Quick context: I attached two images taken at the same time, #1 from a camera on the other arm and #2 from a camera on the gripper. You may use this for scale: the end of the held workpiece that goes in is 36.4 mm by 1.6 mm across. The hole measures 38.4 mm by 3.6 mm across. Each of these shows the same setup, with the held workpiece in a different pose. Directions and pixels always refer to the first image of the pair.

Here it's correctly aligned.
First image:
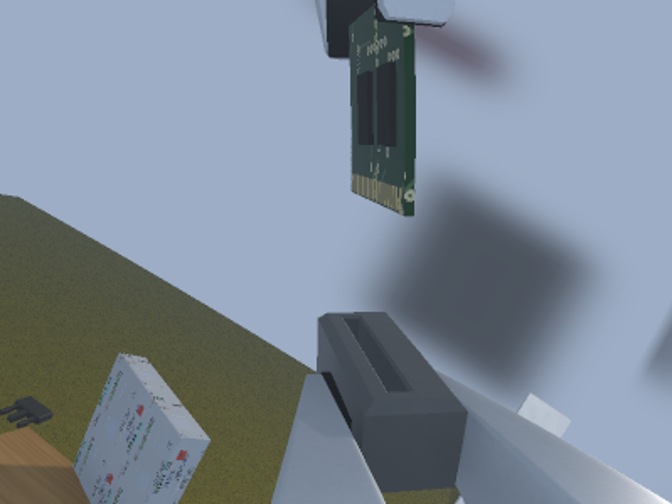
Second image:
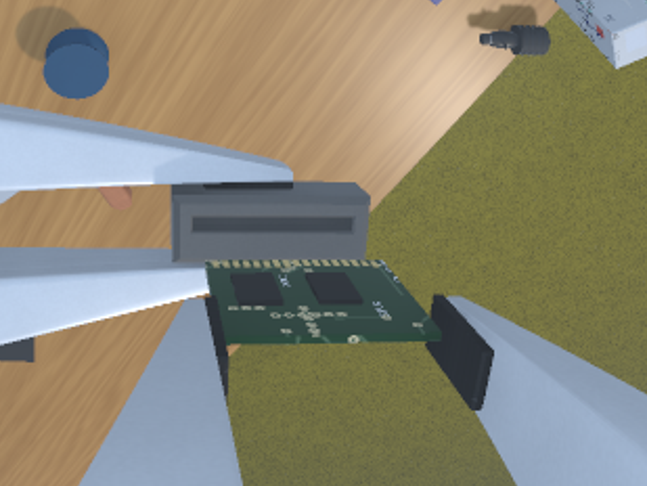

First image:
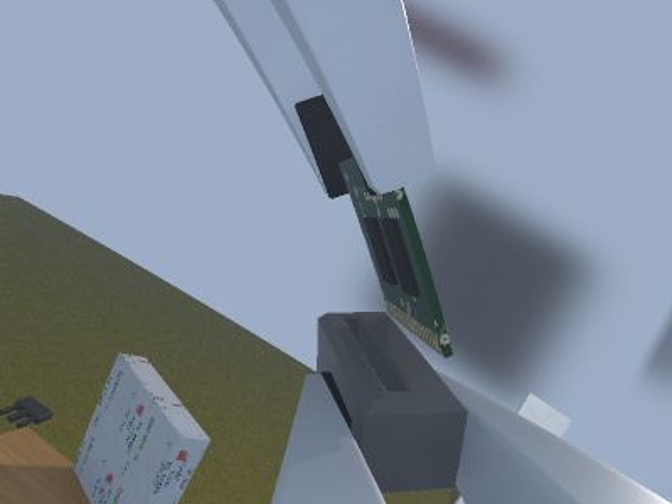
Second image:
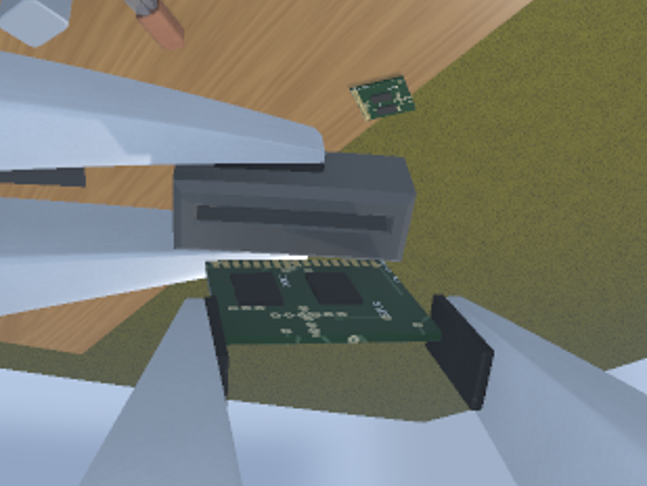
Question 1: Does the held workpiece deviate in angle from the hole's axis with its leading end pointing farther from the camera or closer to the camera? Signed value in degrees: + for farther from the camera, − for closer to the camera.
-1

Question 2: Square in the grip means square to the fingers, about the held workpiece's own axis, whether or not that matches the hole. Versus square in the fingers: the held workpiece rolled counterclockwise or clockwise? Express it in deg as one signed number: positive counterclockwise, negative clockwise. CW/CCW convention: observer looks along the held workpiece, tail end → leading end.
0

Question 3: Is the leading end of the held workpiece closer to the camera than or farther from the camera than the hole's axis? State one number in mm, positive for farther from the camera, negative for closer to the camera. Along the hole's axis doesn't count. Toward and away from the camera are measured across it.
3

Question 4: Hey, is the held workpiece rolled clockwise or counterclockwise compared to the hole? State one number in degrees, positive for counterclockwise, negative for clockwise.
0

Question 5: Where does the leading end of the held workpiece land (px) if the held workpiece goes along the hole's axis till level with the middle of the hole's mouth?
[415, 344]

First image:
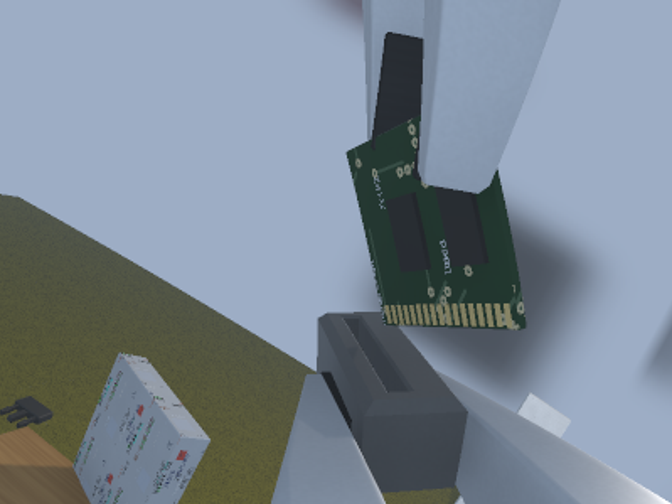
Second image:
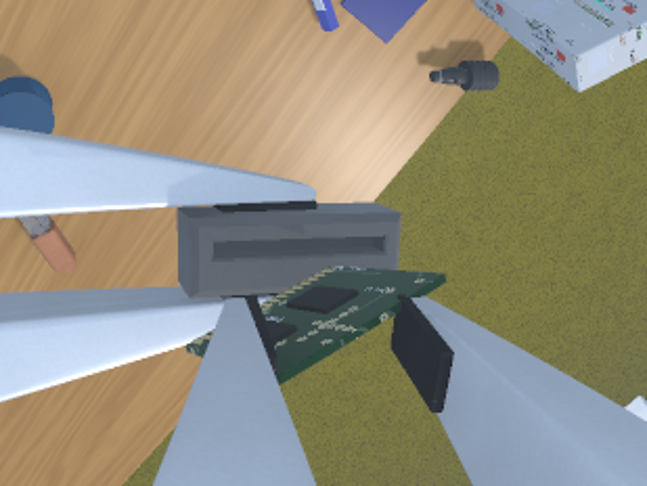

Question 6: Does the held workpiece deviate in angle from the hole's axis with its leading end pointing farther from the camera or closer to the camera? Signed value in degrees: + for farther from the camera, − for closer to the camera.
-10

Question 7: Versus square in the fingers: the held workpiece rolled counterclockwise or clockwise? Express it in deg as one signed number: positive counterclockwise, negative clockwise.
23

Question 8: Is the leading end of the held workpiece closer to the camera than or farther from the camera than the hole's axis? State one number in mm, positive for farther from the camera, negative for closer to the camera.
-7

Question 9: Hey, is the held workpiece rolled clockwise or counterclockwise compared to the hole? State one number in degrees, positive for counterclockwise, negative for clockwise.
20

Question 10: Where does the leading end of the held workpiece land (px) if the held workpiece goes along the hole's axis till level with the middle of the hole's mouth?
[441, 368]

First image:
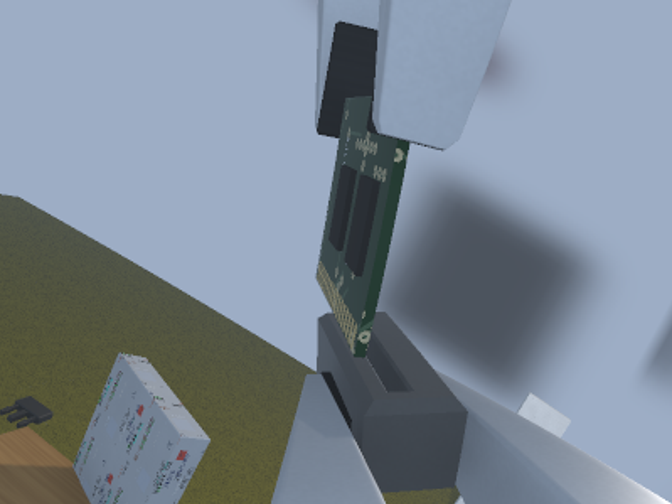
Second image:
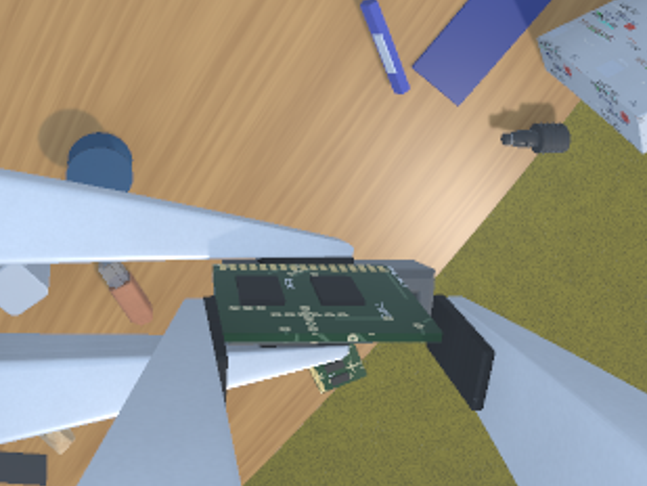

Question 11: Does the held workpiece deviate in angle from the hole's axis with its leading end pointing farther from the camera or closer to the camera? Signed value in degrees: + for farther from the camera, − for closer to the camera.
1

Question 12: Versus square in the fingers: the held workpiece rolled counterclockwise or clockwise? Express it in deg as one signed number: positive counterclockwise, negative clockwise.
0

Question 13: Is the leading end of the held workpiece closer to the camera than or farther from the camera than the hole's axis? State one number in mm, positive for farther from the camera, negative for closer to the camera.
-12

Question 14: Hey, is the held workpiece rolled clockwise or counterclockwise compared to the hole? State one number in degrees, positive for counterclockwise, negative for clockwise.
0

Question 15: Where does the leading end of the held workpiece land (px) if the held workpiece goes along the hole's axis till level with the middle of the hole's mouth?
[334, 369]

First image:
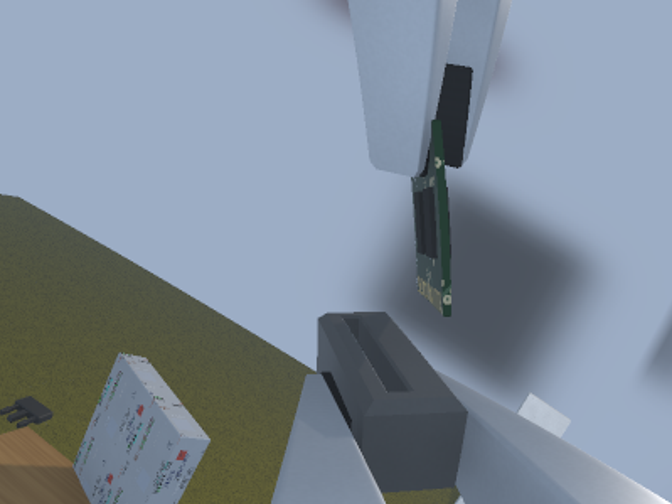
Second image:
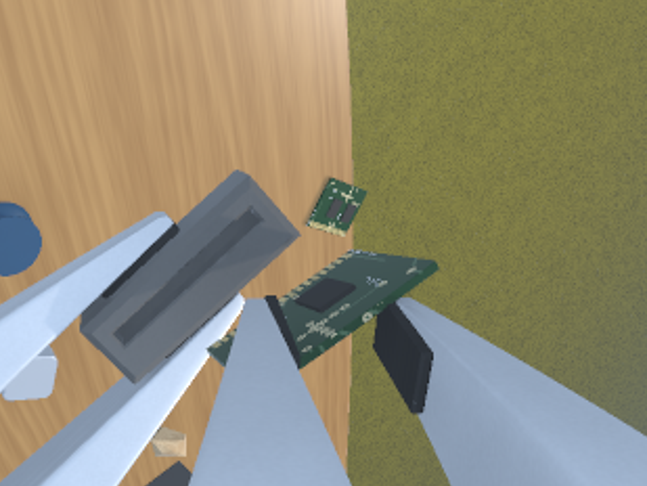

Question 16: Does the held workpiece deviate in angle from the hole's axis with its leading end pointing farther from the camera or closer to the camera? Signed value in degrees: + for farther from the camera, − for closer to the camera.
-7

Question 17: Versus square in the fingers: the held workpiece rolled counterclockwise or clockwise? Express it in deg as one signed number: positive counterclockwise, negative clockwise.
32

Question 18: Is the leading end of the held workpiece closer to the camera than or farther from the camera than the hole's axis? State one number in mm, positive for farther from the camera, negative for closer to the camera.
16

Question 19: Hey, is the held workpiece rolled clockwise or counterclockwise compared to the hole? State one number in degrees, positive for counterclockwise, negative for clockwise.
-11

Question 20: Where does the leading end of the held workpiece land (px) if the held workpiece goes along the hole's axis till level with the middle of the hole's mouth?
[430, 326]
